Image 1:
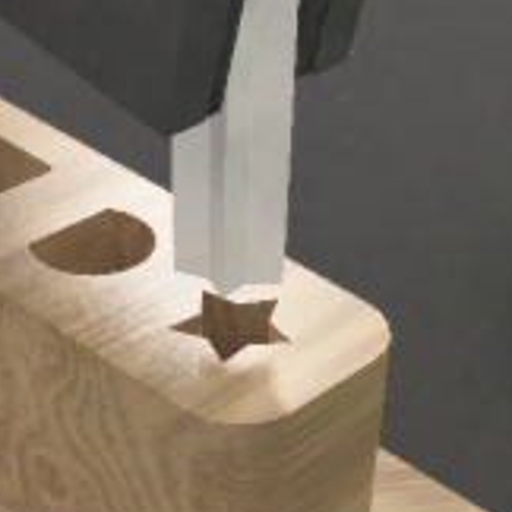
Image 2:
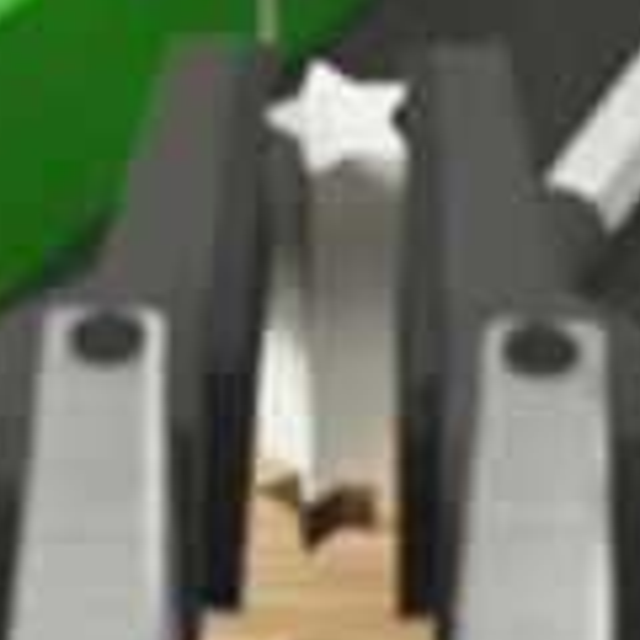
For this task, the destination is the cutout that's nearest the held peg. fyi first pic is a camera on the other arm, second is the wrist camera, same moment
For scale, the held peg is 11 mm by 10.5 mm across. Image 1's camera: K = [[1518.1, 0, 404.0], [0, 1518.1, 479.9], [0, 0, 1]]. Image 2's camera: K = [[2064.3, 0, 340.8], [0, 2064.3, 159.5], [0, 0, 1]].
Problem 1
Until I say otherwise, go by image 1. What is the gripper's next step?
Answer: It's lined up and straight, so push it straight in.
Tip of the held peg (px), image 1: [230, 267]
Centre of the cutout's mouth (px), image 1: [233, 324]
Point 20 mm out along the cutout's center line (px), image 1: [238, 151]
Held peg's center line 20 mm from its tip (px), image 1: [235, 84]
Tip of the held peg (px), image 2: [332, 450]
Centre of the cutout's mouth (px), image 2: [332, 492]
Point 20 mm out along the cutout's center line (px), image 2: [335, 341]
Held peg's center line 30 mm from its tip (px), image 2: [337, 200]
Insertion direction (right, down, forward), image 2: [-0.01, 0.71, 0.71]
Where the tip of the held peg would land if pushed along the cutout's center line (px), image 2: [332, 498]
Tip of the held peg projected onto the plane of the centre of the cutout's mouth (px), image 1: [229, 321]
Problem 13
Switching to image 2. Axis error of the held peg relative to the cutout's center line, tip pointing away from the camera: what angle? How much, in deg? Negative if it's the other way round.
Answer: 0
